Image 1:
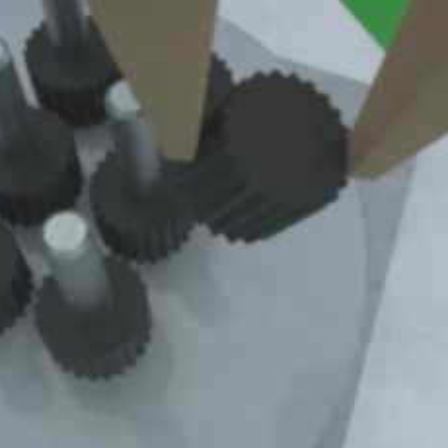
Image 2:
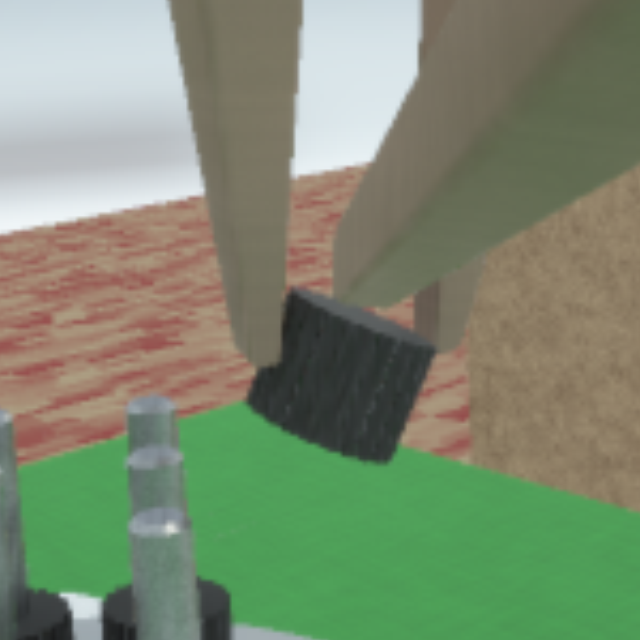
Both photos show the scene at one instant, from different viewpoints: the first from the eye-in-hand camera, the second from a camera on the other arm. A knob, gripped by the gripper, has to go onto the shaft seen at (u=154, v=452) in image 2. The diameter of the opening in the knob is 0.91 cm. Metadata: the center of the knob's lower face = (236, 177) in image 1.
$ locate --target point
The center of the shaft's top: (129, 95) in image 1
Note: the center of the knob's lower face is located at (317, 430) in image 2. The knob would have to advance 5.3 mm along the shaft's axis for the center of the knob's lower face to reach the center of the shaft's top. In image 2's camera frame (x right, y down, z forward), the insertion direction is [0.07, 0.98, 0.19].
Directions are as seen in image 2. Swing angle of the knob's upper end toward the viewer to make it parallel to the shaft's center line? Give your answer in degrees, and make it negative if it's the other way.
5
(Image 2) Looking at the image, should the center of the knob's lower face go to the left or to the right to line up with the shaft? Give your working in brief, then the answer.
Leading end at (317, 430), shaft at (154, 452)
Gap along the axis ≈ 5.3 mm
Pushed straight on, it lands at (319, 465)
Its miss has a component of 163.9 px to the right
Scale that way ≈ 6.67 px/mm
Offset = 163.9 / 6.67 = 24.6 mm
Answer: left
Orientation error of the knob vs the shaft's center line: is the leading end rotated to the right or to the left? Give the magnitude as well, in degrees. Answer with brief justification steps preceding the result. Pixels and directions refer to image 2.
Leading end at (317, 430)
10 mm back along its center line: (343, 367)
If it were straight, that would be at (314, 364)
The difference has a component of 29.4 px to the right
At about 6.93 px/mm, that's 29.4 / 6.93 = 4.2 mm
Its upper end leans asin(4.2 / 10) = 25° that way, so its leading end points to the left
Answer: 25 degrees left
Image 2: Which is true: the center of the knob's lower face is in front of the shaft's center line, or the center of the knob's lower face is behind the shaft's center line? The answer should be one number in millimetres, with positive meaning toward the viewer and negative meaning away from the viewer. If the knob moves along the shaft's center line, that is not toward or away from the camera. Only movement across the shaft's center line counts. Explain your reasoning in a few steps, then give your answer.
Image 2: leading end at (317, 430), shaft at (154, 452)
Image 1: leading end at (236, 177), shaft at (129, 95)
Let g be the gap along the axis, d the offset away from image 2's camera, and s the offset to the right in image 2
s ≈ 24.6 mm
In image 2 it looks 1.3 mm out along the axis: 0.95 g + 0.31 d - 0.02 s = 1.3
In image 1 it looks -15.6 mm out along the axis: 0.54 g + 0.72 d - 0.44 s = -15.6
Solving: g = 5.4 mm, d = -10.7 mm
Answer: 10.7
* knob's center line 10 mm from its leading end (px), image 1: (265, 157)
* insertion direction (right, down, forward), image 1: [-0.10, 0.48, 0.87]
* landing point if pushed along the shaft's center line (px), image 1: (234, 191)
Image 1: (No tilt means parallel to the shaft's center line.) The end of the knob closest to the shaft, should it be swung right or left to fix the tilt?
It should be swung right.
